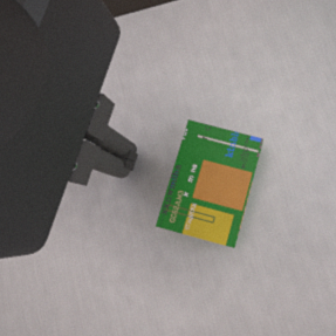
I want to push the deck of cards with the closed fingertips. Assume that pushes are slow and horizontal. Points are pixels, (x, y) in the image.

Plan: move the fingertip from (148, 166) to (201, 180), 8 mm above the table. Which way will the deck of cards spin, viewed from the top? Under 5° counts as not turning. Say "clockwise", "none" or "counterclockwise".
none
